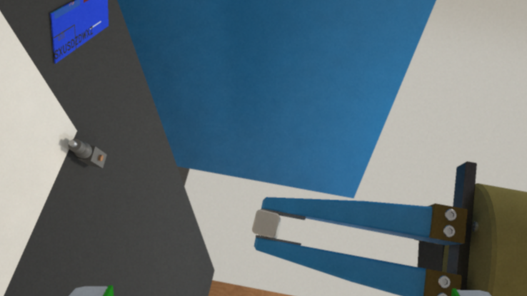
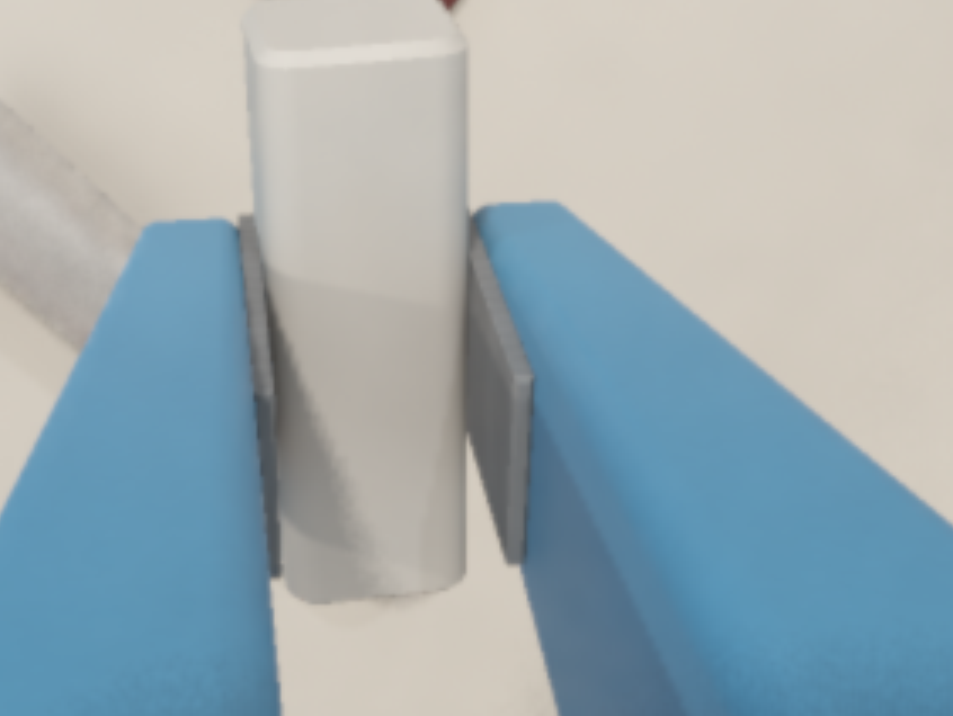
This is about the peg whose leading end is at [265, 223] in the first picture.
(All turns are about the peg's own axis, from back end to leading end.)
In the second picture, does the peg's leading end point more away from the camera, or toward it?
away
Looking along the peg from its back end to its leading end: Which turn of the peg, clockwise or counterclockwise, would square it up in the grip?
clockwise
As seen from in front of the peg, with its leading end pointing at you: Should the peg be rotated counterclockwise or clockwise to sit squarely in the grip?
counterclockwise
